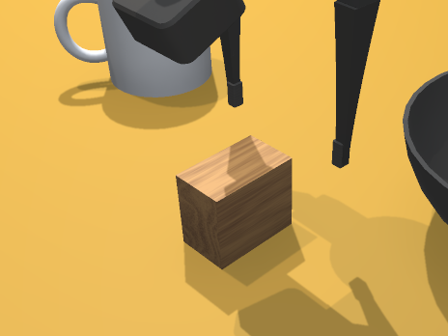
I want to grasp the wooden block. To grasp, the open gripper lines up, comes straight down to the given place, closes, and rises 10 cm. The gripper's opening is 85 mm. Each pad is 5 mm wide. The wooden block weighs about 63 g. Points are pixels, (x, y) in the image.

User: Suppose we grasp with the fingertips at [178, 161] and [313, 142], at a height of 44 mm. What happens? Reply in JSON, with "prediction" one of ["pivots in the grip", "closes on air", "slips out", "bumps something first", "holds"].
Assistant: {"prediction": "slips out"}
